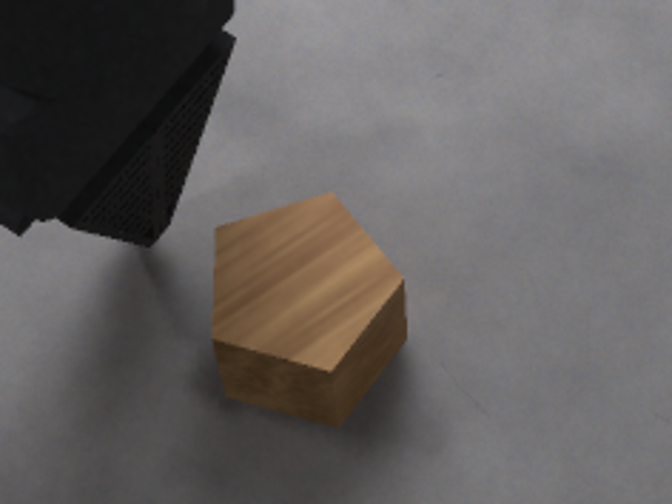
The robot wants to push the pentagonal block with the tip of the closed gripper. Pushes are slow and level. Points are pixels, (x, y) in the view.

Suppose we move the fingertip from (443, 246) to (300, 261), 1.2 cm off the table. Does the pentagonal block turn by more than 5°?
Yes.
